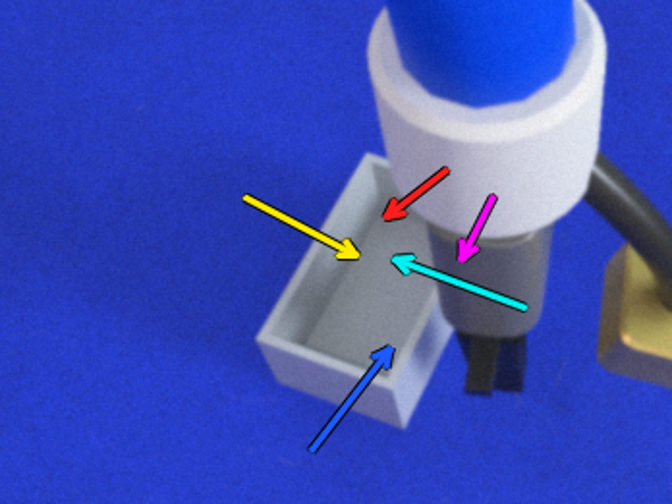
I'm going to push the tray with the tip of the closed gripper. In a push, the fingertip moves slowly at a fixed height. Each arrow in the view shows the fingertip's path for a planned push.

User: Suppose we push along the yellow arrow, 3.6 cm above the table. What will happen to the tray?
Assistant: It slides along with almost no turn.
